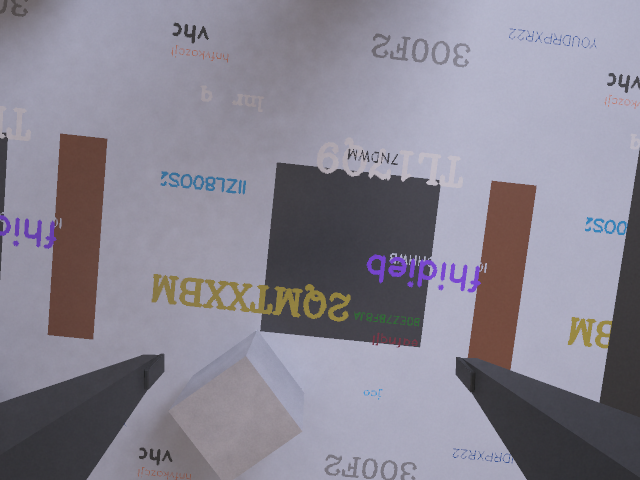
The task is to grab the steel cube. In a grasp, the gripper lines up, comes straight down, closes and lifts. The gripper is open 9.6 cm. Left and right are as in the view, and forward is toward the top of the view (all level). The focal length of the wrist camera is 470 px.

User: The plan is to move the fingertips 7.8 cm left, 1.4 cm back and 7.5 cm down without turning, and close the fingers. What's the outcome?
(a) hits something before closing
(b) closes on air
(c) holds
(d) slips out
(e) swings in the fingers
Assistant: a

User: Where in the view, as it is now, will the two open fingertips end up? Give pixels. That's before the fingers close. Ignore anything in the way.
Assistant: [54, 339] and [250, 341]

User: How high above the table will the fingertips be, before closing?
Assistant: 2.7 cm

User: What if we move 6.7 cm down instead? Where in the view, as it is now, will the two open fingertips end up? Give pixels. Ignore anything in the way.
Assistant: [209, 314] and [412, 316]
